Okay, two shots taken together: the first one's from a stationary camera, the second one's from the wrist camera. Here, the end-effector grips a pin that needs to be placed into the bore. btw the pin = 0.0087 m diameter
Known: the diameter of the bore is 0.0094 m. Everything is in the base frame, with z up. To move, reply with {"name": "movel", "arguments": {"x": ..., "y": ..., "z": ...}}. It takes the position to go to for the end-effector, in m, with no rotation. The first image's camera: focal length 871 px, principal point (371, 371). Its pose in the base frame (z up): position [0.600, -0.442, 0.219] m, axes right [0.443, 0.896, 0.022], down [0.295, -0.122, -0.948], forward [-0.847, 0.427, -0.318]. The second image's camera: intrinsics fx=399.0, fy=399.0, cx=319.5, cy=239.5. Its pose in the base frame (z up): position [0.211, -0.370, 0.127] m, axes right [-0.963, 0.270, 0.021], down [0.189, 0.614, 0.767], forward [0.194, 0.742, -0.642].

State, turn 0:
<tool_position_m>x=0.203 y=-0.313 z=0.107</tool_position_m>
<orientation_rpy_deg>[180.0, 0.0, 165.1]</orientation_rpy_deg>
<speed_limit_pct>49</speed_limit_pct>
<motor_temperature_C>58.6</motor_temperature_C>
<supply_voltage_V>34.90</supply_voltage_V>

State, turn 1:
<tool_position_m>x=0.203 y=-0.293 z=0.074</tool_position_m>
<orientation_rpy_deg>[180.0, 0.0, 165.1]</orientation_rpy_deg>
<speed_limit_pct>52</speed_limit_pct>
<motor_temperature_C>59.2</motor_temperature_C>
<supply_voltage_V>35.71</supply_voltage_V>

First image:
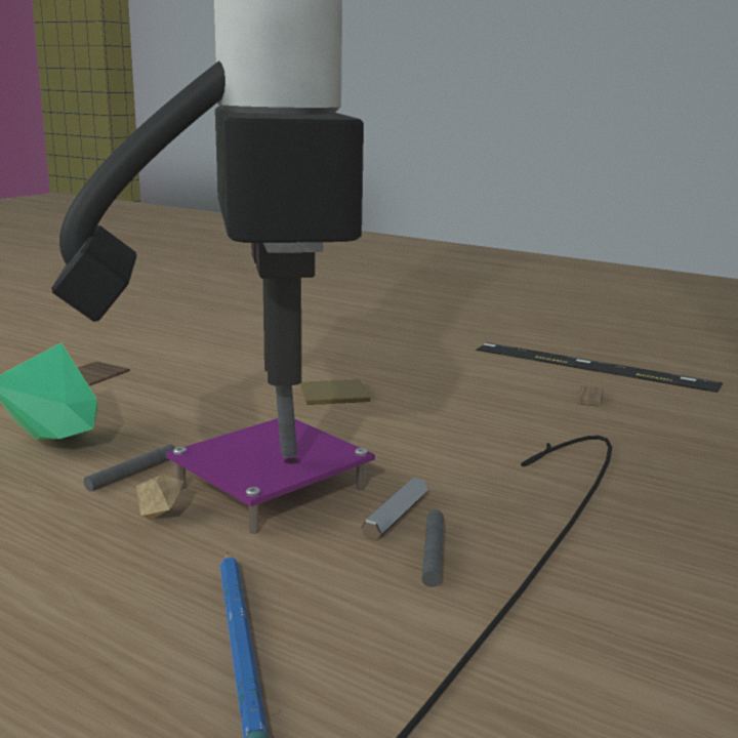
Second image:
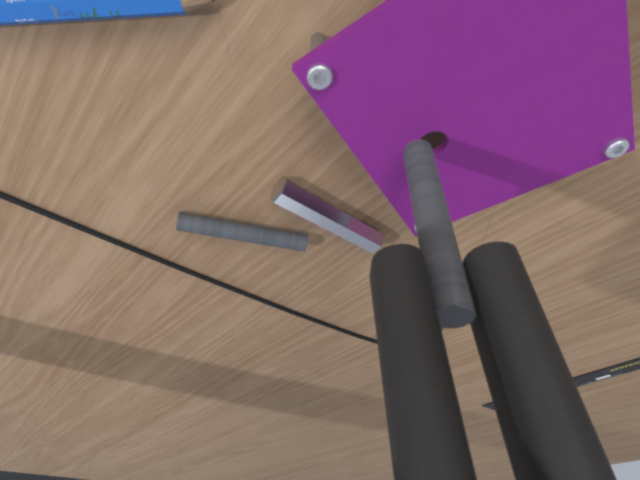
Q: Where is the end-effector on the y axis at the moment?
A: -0.293 m

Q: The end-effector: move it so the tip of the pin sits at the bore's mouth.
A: {"name": "movel", "arguments": {"x": 0.197, "y": -0.289, "z": 0.067}}

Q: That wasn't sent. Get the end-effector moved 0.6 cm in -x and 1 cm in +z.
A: {"name": "movel", "arguments": {"x": 0.197, "y": -0.293, "z": 0.084}}

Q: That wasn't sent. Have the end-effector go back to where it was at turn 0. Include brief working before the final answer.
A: Now at x=0.203 y=-0.293 z=0.074
Move by x=0.000 y=-0.020 z=0.033
x: 0.203 + 0.000 = 0.203
y: -0.293 - 0.020 = -0.313
z: 0.074 + 0.033 = 0.107
Final answer: {"name": "movel", "arguments": {"x": 0.203, "y": -0.313, "z": 0.107}}
